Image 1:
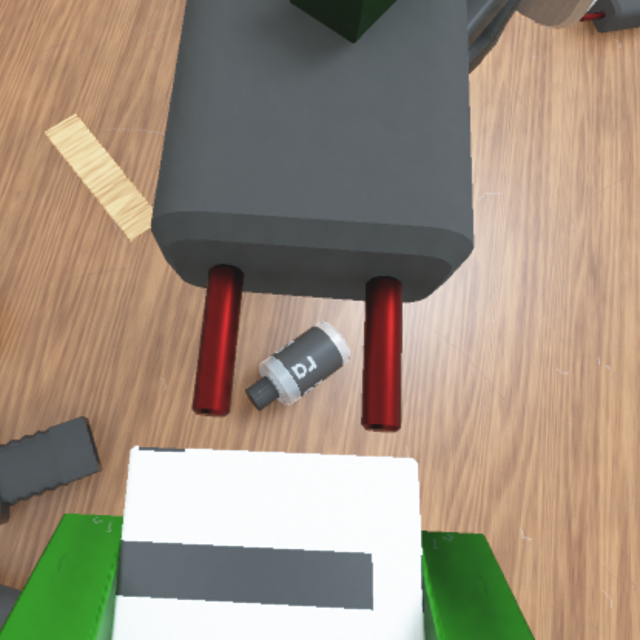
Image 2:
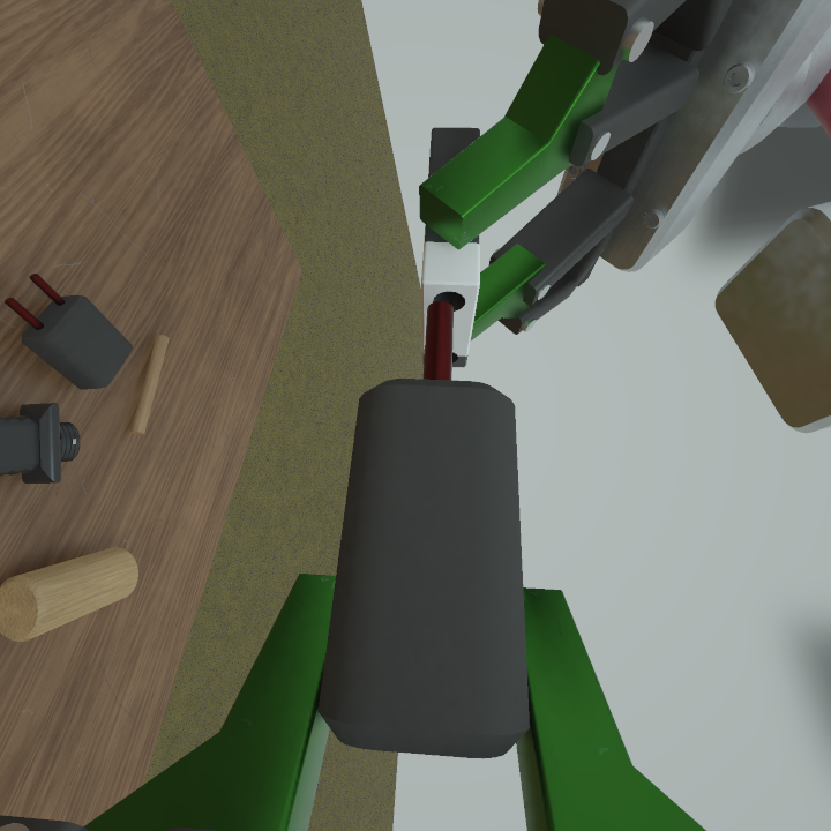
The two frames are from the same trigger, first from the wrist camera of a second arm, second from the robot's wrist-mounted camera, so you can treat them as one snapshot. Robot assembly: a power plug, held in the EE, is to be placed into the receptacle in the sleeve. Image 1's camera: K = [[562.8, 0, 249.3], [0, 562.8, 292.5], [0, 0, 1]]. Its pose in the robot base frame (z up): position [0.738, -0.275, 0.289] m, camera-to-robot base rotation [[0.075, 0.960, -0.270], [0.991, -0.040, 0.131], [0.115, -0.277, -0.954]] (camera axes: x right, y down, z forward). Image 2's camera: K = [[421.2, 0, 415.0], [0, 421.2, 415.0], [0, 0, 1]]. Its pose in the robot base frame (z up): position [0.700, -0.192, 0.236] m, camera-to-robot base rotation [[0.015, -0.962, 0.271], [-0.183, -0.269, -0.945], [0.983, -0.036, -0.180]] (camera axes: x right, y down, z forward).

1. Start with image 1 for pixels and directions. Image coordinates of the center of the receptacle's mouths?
x=272, y=454

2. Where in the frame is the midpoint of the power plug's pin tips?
x=294, y=423

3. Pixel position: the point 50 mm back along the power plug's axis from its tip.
x=319, y=54

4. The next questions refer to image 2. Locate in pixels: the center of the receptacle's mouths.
x=446, y=332

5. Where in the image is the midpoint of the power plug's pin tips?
x=439, y=341

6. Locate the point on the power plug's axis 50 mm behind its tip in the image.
x=425, y=645

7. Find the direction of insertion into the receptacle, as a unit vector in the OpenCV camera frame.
[0.06, -0.92, 0.38]

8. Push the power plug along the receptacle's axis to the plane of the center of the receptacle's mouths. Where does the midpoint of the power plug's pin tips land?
x=439, y=325

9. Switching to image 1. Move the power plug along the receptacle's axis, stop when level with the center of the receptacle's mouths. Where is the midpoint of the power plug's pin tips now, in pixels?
x=294, y=455

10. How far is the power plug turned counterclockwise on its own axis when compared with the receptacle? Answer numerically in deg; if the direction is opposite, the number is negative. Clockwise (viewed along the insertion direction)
0

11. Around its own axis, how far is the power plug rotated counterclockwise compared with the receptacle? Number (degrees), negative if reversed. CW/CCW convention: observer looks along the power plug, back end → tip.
0

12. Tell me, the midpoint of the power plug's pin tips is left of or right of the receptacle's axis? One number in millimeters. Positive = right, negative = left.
2

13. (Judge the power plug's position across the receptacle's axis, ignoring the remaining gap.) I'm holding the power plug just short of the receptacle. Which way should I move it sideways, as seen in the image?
Left.

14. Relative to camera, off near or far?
Far

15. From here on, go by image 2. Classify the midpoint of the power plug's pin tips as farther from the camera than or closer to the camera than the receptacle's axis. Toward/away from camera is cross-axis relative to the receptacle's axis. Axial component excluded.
Closer

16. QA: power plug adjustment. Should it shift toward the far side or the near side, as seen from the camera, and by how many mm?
Far side, 2 mm
